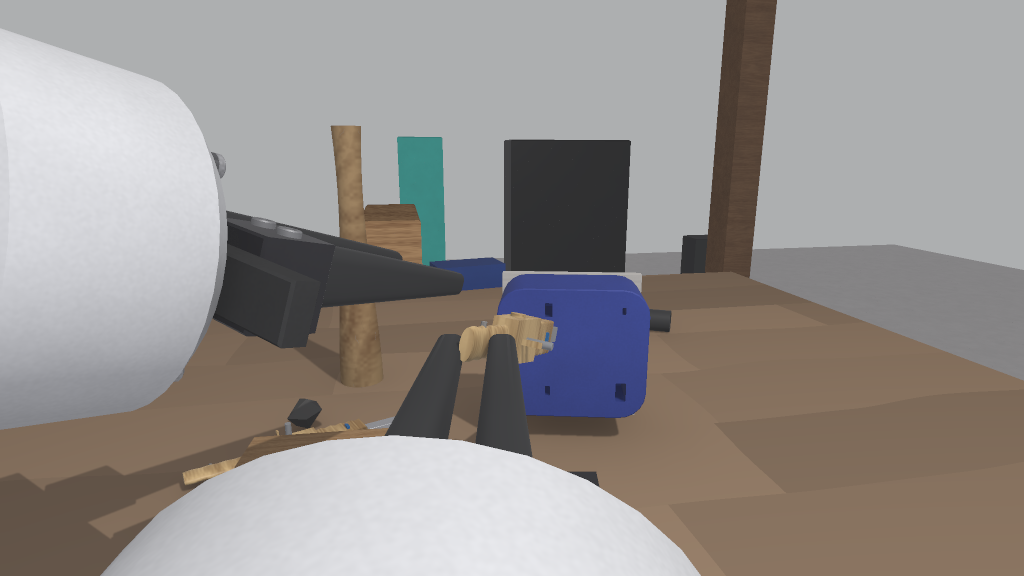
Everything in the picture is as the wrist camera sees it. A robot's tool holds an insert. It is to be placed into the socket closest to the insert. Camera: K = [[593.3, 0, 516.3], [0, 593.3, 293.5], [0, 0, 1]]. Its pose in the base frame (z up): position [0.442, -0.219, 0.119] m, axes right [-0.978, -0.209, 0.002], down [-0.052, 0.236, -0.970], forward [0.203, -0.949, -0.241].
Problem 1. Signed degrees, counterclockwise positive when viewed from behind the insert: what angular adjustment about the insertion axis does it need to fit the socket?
+8

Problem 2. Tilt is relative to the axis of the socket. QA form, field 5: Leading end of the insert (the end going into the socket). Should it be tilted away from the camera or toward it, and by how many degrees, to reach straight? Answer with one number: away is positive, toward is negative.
-16°

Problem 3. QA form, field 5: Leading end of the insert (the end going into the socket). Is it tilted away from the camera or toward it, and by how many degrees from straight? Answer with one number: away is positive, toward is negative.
16°

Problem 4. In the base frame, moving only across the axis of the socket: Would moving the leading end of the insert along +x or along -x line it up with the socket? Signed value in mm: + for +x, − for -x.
1.7

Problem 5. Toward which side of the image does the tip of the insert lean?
Right

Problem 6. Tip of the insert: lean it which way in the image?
Left

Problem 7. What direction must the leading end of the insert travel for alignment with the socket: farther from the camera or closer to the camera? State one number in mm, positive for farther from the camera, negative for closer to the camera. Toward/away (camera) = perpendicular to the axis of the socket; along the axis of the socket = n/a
-3.5

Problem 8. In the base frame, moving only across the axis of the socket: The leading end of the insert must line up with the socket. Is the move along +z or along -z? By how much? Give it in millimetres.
3.5 mm +z

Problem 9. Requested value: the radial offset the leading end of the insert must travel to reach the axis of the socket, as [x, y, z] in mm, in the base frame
[1.7, 0.3, 3.5]

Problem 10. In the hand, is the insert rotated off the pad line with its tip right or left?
right

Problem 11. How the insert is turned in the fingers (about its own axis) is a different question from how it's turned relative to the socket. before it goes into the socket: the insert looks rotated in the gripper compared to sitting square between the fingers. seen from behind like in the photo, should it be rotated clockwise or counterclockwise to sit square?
counterclockwise

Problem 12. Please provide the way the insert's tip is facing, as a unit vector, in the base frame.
[-0.10, -0.96, -0.26]
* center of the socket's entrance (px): [548, 310]
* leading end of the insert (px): [552, 333]
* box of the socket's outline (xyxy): [544, 303, 552, 317]
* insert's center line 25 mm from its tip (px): [534, 336]
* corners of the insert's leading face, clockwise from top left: [550, 325], [558, 327], [555, 342], [547, 340]
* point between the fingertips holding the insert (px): [476, 345]
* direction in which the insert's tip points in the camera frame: [0.30, 0.03, 0.95]
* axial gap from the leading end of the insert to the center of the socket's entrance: 19.3 mm
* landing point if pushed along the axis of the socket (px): [553, 318]
